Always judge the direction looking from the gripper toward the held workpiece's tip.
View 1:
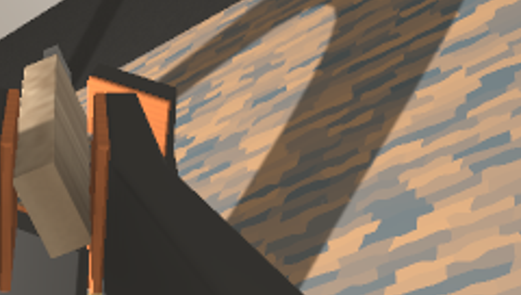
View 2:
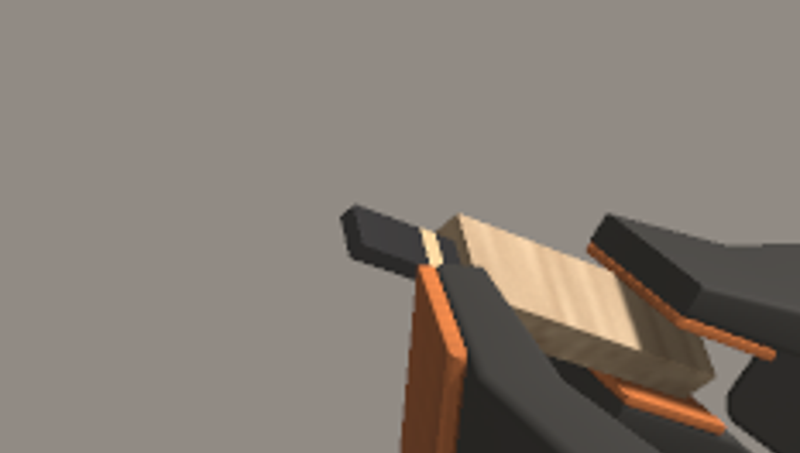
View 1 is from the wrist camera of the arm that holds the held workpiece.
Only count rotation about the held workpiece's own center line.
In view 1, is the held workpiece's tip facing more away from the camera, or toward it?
away
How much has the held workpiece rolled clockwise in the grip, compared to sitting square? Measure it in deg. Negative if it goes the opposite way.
-26
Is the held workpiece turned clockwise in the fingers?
no
